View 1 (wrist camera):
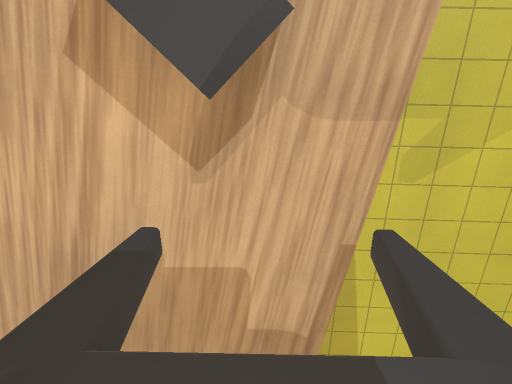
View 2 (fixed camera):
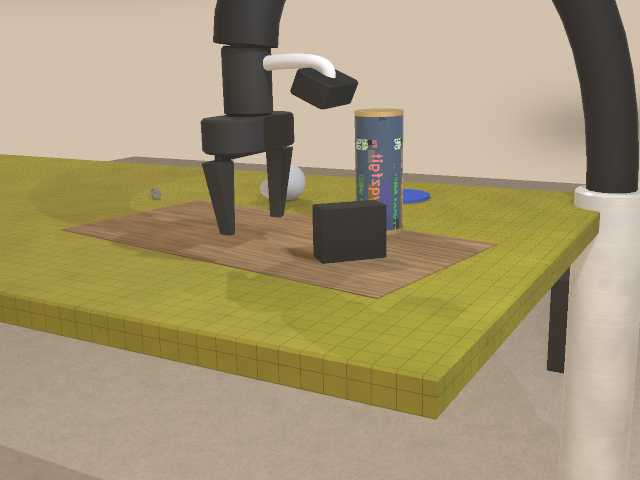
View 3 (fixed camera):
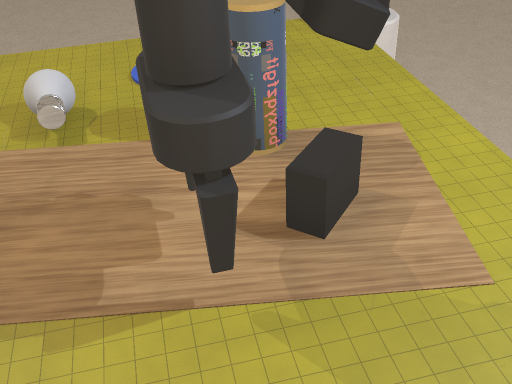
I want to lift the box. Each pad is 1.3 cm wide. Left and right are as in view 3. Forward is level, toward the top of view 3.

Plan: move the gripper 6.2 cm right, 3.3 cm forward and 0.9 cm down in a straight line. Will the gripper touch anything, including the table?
No
